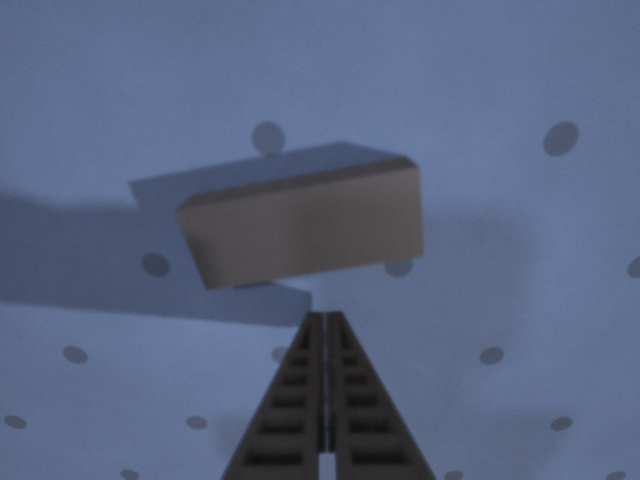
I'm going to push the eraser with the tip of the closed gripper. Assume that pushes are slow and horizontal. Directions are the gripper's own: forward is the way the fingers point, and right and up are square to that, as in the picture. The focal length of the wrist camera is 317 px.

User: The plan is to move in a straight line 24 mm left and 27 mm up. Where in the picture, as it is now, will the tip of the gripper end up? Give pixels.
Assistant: [221, 242]

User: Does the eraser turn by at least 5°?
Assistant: Yes

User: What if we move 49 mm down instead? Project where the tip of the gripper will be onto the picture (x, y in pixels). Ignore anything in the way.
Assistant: [326, 442]

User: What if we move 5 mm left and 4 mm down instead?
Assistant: [308, 341]
